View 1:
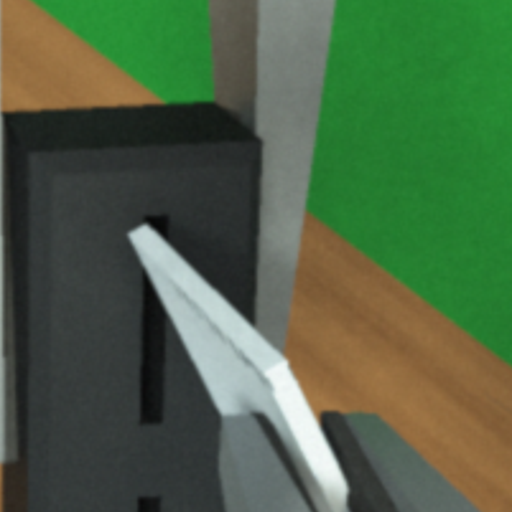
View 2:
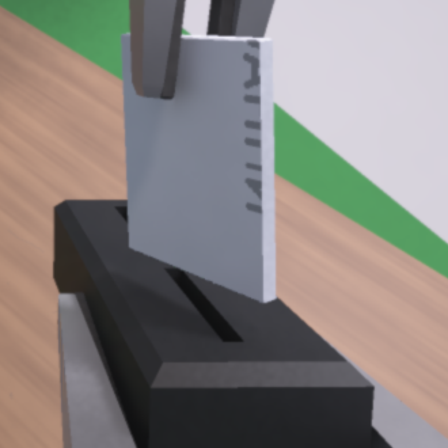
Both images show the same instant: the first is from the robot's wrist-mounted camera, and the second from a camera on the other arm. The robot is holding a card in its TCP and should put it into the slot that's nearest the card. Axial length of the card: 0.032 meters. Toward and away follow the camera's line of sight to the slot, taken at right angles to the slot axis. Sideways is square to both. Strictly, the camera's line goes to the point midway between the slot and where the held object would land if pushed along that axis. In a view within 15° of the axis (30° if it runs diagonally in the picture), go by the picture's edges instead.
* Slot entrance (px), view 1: (153, 321)
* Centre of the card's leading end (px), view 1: (183, 320)
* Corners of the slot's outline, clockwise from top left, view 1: (144, 215), (169, 214), (163, 423), (139, 425)
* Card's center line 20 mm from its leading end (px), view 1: (268, 411)
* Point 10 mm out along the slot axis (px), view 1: (183, 363)
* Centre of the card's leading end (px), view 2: (195, 271)
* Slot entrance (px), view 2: (199, 300)
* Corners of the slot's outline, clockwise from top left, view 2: (163, 268), (181, 268), (244, 341), (222, 341)
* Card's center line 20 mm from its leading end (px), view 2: (191, 126)
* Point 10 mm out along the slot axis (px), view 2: (202, 231)
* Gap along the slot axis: 5.1 mm
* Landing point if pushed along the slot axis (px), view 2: (194, 307)
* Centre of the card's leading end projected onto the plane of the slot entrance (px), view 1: (168, 300)
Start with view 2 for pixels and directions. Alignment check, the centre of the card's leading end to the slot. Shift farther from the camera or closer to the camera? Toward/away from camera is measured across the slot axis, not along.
Farther
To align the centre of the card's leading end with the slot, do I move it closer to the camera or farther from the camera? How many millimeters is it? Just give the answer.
2.7 mm farther
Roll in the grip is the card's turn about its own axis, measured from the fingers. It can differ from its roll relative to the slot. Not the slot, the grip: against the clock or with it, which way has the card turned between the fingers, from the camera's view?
against
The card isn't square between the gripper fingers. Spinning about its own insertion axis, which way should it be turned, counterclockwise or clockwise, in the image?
clockwise
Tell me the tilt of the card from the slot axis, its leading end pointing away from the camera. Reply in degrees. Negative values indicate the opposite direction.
1
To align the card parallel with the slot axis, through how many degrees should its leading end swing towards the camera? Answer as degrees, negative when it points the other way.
1
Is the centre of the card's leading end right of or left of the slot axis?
Left
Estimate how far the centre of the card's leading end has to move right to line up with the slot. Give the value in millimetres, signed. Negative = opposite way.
0.7
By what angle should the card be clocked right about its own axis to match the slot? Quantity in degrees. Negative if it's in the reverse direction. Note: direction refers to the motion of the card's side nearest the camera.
-27
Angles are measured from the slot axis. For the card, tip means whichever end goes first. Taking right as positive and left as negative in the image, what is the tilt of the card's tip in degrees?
3°
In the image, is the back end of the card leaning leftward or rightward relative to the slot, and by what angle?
Leftward, 3°
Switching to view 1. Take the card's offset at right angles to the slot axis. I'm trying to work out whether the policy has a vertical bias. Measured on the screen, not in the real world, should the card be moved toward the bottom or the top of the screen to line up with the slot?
Bottom
